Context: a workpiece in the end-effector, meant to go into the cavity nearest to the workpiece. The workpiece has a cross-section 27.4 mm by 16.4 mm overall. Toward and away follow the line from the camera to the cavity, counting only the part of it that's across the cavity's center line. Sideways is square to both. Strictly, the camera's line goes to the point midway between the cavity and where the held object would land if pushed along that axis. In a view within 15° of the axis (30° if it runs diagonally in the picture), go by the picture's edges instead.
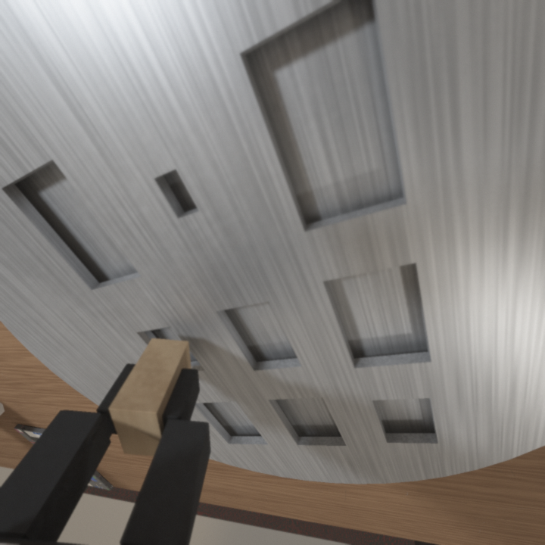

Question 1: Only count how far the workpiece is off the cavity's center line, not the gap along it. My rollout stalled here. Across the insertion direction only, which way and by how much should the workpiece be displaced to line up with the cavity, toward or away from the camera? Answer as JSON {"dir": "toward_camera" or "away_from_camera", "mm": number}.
{"dir": "away_from_camera", "mm": 8}
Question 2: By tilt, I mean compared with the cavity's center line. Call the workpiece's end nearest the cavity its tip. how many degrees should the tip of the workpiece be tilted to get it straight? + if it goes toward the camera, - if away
+10°
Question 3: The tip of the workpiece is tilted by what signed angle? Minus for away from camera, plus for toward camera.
-10°
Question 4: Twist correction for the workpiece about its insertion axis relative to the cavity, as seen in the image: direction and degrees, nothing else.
counterclockwise 25°
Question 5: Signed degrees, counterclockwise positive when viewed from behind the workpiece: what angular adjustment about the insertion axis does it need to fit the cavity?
+25
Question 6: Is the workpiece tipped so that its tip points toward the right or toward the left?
Its tip points toward the left.
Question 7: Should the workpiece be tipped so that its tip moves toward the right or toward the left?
Its tip should move toward the right.
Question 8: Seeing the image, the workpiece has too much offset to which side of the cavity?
The right
